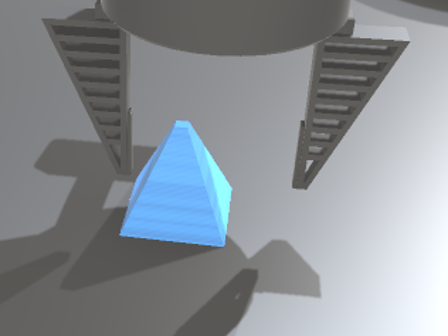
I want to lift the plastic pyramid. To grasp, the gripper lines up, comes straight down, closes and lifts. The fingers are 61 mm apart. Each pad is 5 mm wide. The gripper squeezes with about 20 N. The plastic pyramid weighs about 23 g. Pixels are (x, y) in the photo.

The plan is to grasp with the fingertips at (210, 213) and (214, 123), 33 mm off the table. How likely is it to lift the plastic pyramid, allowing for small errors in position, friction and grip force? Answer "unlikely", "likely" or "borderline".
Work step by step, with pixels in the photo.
Way in: clear.
Between the pads: nothing. They close 4 mm to the side of it.
Answer: unlikely
